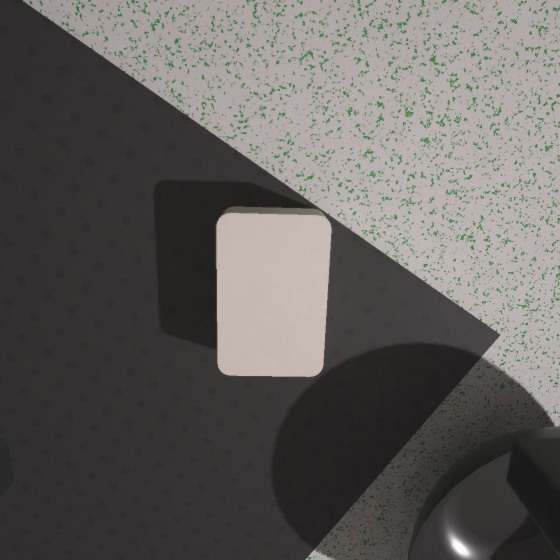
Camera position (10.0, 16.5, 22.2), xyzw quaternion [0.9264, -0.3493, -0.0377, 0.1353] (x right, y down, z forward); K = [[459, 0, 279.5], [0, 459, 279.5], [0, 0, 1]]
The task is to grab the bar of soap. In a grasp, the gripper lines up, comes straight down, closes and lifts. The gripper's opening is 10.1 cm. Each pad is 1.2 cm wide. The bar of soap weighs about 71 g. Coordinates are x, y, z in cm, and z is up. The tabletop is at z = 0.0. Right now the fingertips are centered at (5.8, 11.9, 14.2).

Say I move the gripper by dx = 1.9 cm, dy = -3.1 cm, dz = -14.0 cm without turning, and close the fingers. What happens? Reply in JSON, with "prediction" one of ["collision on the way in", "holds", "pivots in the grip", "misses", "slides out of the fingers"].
{"prediction": "collision on the way in"}

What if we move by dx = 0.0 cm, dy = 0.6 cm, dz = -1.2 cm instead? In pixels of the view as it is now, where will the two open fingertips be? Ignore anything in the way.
(19, 405) and (466, 408)
